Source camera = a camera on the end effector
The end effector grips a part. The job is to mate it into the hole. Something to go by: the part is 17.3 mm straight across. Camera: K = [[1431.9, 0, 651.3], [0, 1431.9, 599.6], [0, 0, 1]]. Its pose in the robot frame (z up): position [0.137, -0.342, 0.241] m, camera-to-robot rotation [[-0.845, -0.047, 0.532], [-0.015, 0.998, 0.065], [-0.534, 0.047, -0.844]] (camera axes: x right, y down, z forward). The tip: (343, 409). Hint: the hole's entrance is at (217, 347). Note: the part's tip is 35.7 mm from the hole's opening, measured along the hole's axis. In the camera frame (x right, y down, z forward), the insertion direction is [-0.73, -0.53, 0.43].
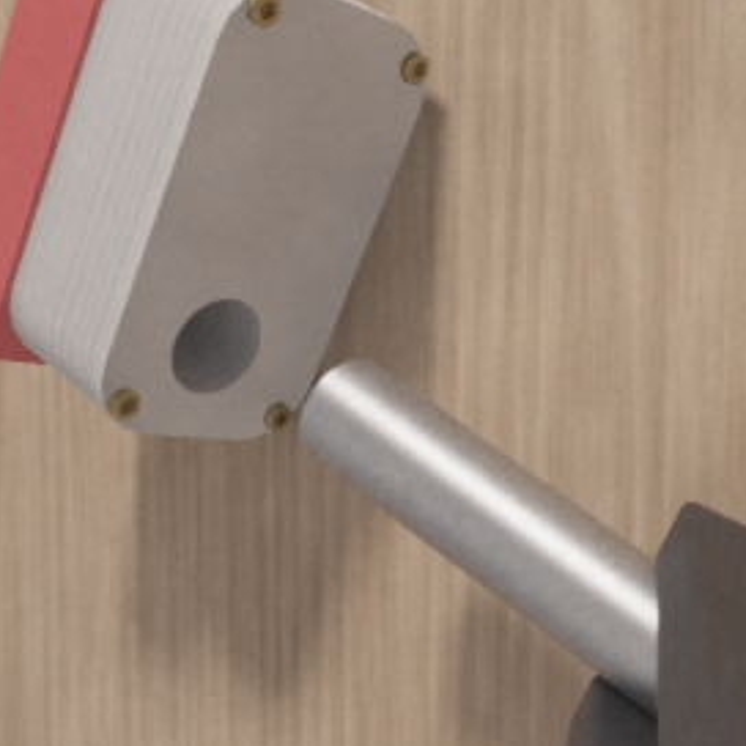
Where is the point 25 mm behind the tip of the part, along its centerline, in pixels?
(458, 493)

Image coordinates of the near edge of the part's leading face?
(315, 387)

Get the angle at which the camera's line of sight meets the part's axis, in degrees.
53

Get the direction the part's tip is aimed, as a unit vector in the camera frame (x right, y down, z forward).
[-0.75, -0.54, 0.38]

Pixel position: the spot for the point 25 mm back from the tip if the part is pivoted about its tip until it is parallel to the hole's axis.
(453, 492)

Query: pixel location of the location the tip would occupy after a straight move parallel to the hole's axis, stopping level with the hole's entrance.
(204, 305)

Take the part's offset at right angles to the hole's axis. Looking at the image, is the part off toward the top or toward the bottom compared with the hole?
It's off toward the top of the image.

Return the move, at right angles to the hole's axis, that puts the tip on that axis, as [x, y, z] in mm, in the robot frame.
[3.5, 6.1, -5.5]

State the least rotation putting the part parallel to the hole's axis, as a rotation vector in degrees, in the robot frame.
[2, 3, 1]

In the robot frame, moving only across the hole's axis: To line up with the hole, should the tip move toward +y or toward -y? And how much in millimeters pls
6 mm +y

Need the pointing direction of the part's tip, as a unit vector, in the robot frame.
[0.86, -0.50, 0.05]

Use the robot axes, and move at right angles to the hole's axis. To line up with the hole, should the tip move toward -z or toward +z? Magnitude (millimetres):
6 mm -z

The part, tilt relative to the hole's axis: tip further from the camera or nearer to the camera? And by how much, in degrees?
3° nearer

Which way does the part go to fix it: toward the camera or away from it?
Away from the camera, 8 mm.
